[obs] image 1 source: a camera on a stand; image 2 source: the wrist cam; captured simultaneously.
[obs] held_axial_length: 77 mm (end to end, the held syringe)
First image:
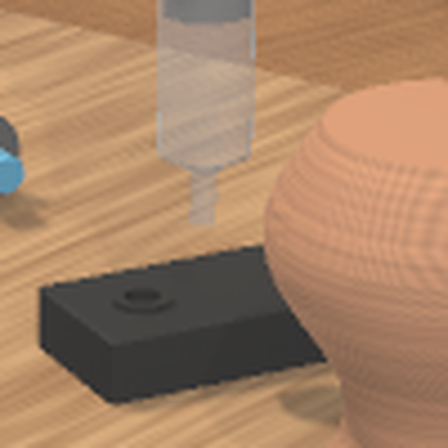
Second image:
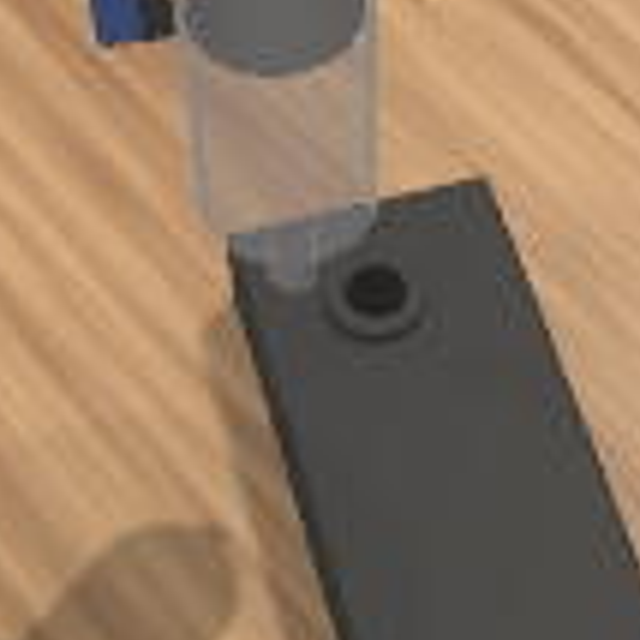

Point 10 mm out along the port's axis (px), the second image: (375,235)
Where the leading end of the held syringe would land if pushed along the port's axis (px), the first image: (201,308)
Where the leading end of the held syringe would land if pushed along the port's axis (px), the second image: (300,363)
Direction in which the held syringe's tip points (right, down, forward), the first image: [0.05, 0.90, 0.43]
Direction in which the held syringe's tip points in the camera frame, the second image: [0.04, 0.47, 0.88]

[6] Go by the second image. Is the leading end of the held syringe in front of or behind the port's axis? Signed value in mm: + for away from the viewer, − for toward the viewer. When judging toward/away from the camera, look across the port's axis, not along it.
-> -8.6
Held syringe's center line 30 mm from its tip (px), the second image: (279,70)

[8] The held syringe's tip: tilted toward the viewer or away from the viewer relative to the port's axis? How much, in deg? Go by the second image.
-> 0 degrees
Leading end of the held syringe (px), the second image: (293,275)
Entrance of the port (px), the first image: (142,295)
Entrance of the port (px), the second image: (376,291)

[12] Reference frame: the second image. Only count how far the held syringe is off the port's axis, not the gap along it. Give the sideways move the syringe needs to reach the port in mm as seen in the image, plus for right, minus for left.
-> +8.1 mm

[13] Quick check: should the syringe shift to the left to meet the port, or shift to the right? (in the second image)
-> It should shift to the right.
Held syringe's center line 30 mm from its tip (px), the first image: (206,56)
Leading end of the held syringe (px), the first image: (202,222)
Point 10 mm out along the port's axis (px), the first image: (143,243)

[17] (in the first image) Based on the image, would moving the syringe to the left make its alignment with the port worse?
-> No
